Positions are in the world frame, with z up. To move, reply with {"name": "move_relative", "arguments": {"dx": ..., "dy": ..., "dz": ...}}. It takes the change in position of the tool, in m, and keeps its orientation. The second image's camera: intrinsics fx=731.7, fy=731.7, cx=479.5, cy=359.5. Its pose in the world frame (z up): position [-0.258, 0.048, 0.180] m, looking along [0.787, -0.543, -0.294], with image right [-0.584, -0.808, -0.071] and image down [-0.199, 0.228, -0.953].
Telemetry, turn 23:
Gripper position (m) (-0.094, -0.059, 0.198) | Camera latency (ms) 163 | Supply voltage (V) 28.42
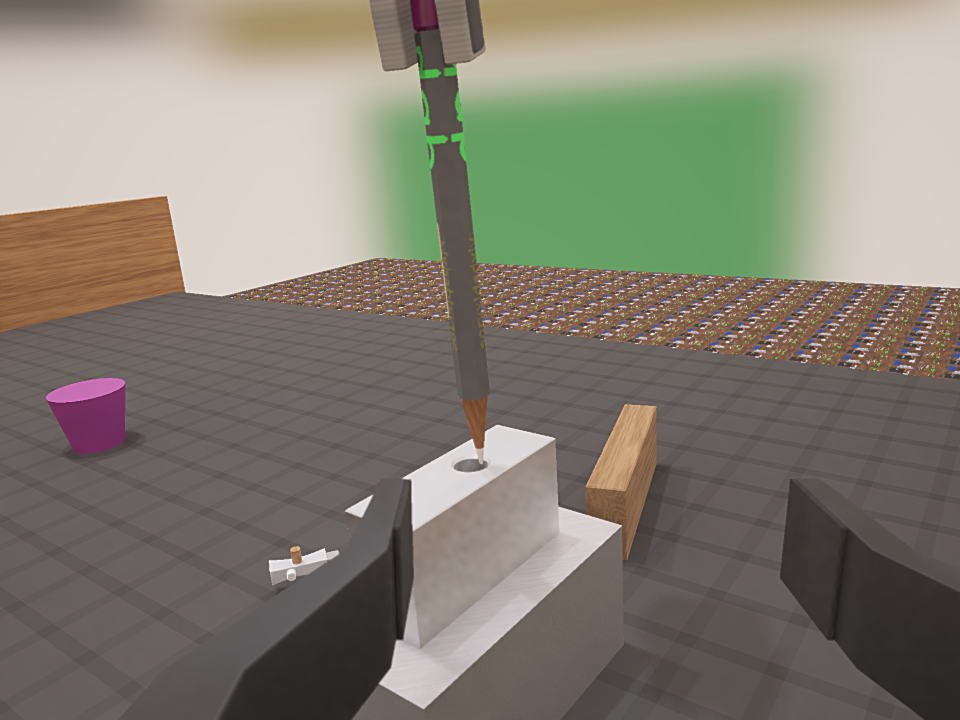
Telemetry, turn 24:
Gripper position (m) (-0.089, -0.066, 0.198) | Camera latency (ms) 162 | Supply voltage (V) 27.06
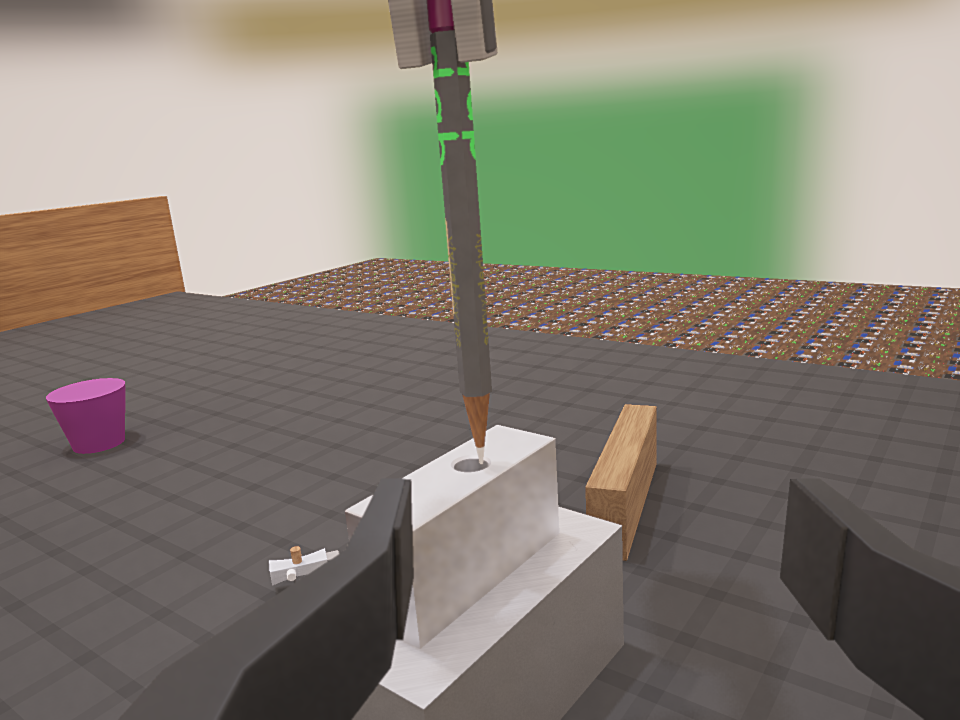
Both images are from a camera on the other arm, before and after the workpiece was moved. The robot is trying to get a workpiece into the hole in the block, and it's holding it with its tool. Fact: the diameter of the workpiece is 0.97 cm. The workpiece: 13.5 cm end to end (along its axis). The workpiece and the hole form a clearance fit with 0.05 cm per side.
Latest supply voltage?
27.06 V
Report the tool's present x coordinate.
-0.089
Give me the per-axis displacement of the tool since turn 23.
(0.005, -0.007, 0.000)
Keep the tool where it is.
{"name": "move_relative", "arguments": {"dx": 0.000, "dy": 0.000, "dz": 0.000}}
